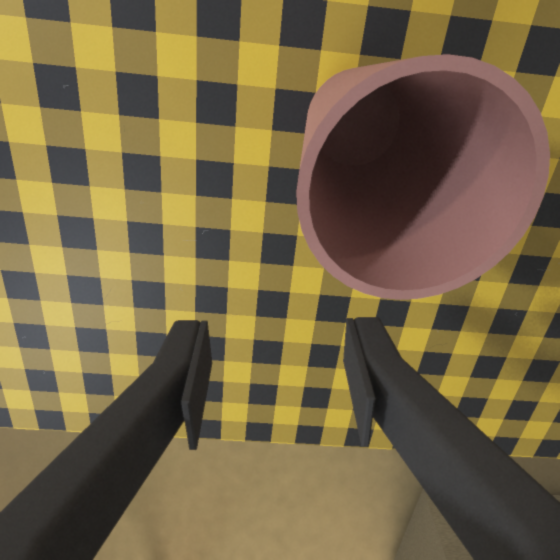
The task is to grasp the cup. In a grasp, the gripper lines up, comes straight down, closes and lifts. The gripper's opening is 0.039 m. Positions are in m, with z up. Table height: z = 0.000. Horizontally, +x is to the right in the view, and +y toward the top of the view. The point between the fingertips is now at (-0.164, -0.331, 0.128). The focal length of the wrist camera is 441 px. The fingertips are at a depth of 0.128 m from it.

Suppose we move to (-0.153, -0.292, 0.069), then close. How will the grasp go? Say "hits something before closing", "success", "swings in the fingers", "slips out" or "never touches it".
success

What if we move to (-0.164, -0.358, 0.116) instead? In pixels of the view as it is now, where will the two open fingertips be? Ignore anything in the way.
(220, 383) and (333, 381)

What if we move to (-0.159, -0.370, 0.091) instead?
(242, 362) and (337, 360)
